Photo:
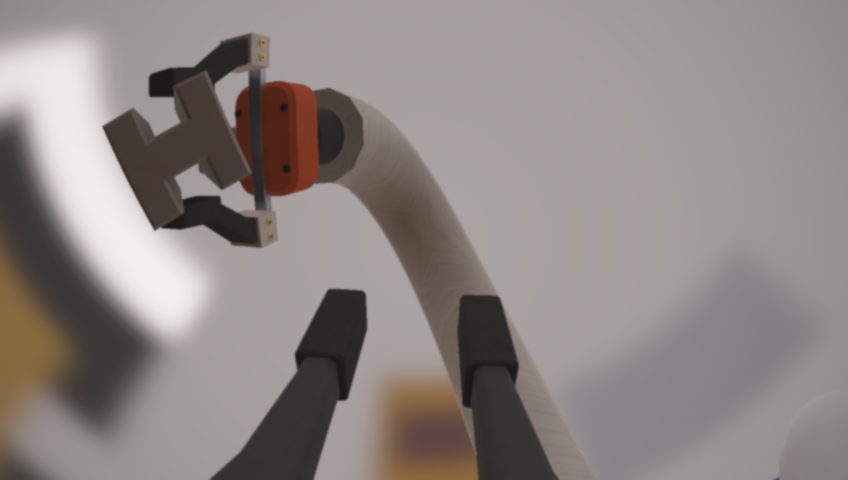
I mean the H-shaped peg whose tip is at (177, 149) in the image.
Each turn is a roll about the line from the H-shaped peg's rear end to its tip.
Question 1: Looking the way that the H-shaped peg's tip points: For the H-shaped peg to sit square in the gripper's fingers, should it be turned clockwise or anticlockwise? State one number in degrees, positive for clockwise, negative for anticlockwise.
-22

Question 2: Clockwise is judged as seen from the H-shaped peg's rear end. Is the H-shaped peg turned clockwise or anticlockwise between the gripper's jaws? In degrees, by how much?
clockwise, 22 deg

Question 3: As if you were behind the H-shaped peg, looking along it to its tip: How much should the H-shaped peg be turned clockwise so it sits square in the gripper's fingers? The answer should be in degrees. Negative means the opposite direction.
-22

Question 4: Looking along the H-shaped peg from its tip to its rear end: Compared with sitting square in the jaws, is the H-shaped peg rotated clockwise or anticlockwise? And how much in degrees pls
anticlockwise, 22 deg
